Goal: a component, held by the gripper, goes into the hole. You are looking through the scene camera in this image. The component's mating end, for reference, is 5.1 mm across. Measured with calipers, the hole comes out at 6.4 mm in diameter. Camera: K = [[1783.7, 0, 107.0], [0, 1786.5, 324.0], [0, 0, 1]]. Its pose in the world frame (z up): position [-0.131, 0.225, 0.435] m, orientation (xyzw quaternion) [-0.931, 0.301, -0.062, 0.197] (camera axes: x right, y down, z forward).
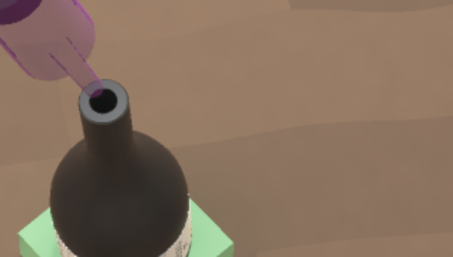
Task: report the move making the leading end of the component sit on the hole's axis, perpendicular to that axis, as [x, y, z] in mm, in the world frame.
[1.6, -0.2, 0.1]
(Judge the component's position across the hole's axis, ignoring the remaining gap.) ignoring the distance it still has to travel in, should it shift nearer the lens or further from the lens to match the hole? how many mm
further from the lens, 0.6 mm
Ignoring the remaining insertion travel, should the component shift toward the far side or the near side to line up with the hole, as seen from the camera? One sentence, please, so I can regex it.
It should shift toward the far side.
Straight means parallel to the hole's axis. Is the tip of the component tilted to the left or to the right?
The tip is tilted to the right.
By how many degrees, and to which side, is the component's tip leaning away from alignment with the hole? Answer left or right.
16 degrees, right
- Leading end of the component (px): (94, 88)
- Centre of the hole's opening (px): (103, 101)
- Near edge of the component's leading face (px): (95, 97)
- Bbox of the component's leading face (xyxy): [85, 79, 103, 97]
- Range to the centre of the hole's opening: 39.6 cm
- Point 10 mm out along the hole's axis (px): (99, 79)
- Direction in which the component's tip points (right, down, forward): [0.34, 0.30, 0.89]
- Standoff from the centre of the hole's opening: 7.4 mm
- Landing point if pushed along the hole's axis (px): (97, 104)
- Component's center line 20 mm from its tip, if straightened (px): (86, 42)
